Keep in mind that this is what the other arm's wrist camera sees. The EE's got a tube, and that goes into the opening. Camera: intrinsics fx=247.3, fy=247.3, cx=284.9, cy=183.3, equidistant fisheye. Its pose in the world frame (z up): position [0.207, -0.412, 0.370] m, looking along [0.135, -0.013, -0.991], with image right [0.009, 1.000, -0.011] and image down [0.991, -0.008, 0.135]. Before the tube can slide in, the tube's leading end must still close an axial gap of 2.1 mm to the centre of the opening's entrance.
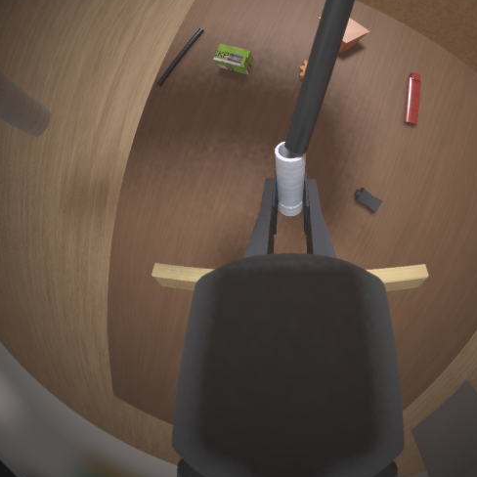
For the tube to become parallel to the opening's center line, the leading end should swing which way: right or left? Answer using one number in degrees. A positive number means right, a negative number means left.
14.5
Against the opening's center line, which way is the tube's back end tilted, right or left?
right
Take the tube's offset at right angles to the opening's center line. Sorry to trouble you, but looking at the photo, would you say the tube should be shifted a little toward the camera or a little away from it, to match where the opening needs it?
away
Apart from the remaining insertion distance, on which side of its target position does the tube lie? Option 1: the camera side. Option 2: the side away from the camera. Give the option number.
1
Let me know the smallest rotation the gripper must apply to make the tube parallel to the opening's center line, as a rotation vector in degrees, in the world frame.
[10, 15, 11]
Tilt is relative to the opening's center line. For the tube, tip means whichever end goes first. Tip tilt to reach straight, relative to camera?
16.2° away from the camera.
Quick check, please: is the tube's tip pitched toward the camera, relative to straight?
Yes
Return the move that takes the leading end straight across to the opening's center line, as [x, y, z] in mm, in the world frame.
[-0.8, -2.0, -0.9]
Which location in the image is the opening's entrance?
x=290, y=149
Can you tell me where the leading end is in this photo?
x=295, y=147
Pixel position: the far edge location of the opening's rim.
x=290, y=141
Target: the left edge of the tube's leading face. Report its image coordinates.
x=284, y=145
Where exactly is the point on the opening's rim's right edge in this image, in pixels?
x=303, y=150
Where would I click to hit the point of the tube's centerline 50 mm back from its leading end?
x=333, y=24
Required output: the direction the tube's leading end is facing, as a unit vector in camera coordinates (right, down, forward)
[-0.24, 0.81, 0.54]
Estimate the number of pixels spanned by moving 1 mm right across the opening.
2.4
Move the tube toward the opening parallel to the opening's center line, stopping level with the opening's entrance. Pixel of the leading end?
x=295, y=151
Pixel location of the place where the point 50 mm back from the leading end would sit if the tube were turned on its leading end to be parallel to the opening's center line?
x=297, y=20
